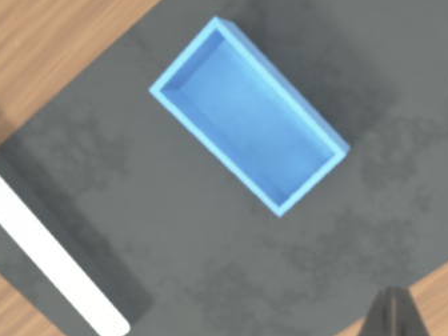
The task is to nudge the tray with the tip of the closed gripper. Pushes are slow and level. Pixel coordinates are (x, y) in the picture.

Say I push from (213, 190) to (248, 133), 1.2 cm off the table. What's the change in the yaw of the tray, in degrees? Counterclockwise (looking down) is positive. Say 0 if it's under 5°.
0
